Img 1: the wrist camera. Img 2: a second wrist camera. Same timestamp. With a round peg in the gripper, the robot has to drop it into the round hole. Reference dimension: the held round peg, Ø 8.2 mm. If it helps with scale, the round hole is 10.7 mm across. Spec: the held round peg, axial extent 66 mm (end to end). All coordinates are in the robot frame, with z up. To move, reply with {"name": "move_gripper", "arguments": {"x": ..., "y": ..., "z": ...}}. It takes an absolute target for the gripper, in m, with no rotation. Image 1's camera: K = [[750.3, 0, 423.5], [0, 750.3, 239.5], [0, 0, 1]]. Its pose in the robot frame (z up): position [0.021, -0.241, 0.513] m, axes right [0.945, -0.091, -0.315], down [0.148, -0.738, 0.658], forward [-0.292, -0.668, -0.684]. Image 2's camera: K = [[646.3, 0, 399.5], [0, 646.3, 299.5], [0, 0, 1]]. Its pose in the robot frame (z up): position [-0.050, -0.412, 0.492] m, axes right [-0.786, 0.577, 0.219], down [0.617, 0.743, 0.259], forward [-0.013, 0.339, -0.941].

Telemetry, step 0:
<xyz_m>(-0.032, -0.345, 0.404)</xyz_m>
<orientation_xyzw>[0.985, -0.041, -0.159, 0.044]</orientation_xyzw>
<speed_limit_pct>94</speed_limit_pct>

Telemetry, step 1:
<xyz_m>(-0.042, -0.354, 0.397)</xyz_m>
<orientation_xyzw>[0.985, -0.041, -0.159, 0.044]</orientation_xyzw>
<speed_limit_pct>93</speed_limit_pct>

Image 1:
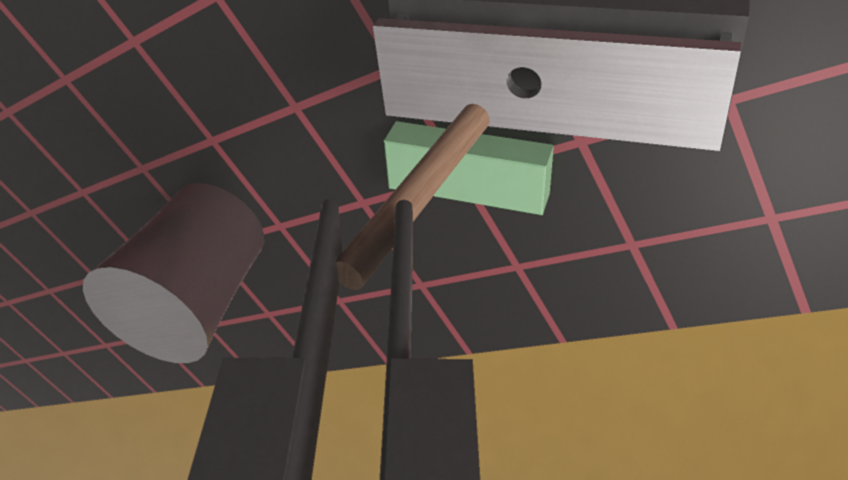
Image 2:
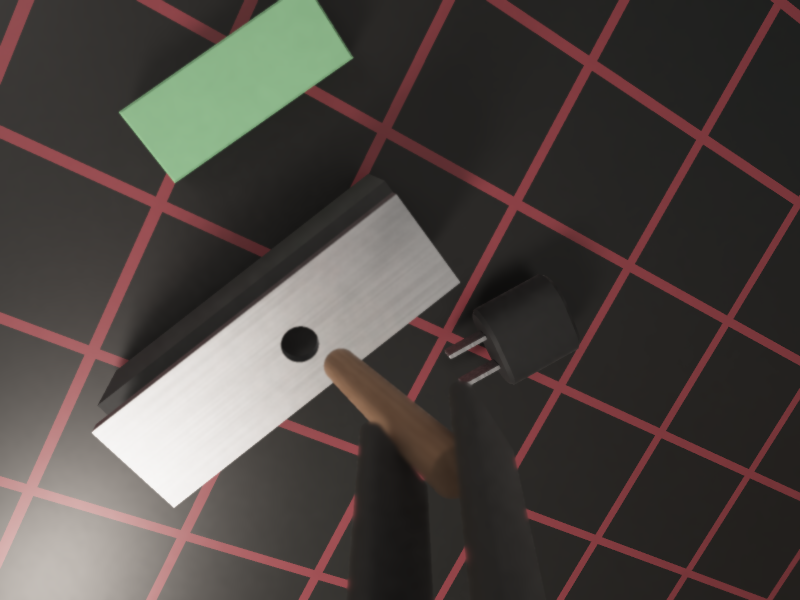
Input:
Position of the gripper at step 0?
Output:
(-0.032, -0.345, 0.404)
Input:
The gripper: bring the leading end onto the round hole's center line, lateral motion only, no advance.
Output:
{"name": "move_gripper", "arguments": {"x": -0.034, "y": -0.357, "z": 0.397}}
